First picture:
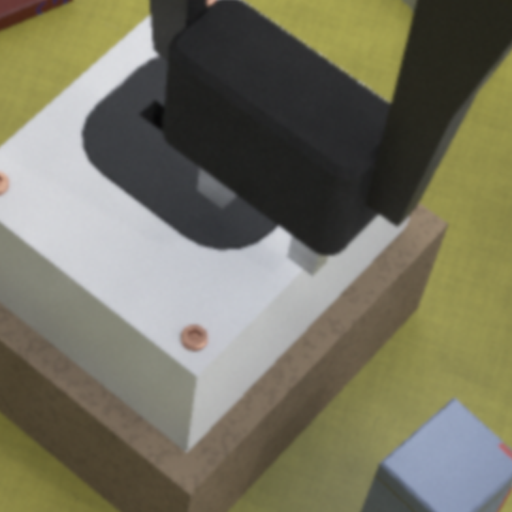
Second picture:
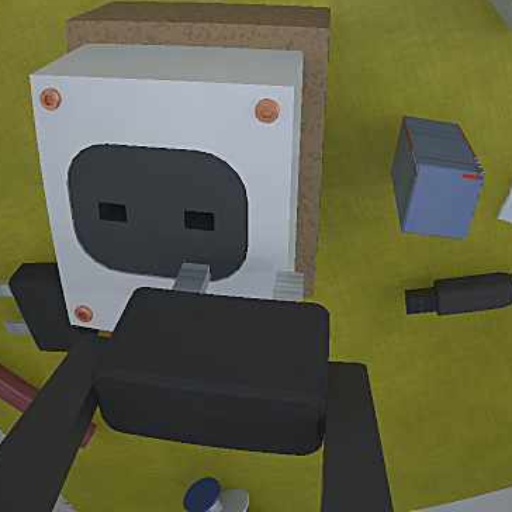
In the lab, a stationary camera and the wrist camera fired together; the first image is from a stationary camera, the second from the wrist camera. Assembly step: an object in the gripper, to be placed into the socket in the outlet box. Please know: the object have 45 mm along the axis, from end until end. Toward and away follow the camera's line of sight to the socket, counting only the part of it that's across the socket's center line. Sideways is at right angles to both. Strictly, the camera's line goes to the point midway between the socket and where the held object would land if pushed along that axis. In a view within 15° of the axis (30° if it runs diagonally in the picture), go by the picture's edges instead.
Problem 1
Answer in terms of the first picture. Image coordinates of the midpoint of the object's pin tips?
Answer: (260, 227)
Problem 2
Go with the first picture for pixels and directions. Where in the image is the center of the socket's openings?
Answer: (202, 148)
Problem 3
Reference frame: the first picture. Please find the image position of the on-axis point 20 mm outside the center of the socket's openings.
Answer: (209, 85)
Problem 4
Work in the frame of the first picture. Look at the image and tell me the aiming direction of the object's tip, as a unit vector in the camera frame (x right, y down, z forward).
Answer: [-0.03, 0.44, 0.90]
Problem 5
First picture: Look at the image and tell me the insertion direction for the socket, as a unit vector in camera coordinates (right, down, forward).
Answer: [-0.03, 0.44, 0.90]
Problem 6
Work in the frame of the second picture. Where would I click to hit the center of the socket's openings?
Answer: (154, 216)
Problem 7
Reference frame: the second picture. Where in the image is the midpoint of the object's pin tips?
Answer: (243, 273)
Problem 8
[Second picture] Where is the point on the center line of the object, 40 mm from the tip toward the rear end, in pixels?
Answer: (210, 399)
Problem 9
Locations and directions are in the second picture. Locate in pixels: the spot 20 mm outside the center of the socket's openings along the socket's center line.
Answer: (128, 262)
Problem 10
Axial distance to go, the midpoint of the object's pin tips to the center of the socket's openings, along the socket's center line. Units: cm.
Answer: 0.6 cm
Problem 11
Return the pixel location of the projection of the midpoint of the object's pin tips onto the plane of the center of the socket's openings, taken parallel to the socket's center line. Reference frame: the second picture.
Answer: (247, 259)
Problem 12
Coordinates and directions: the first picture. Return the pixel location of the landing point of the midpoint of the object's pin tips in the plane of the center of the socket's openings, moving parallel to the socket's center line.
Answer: (257, 244)
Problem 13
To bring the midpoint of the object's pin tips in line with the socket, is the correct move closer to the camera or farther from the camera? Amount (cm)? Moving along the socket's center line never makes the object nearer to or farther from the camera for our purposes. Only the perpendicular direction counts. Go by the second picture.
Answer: closer, 0.1 cm
